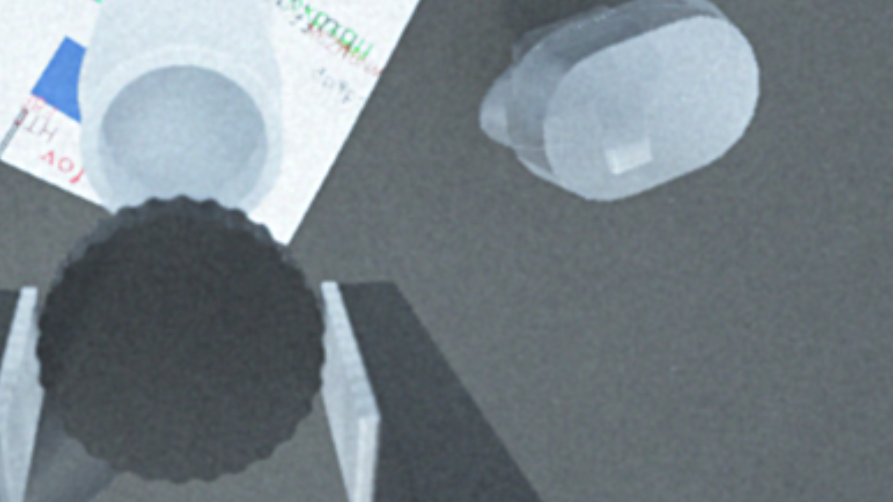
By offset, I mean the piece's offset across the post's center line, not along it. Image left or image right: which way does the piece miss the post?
Image left
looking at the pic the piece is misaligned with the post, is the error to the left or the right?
to the left
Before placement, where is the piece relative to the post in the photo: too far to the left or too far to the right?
It's too far to the left.
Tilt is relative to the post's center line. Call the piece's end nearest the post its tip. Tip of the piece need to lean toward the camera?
Yes
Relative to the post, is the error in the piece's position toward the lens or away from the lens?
Away from the lens
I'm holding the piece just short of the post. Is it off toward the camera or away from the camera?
It's off away from the camera.
